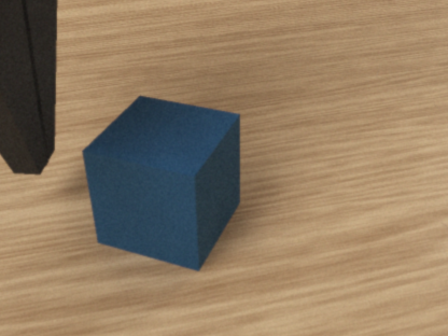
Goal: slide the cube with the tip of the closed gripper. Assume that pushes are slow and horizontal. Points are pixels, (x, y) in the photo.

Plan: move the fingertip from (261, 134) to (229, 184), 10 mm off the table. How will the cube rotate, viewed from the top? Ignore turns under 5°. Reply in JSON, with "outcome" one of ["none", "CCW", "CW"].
{"outcome": "CW"}
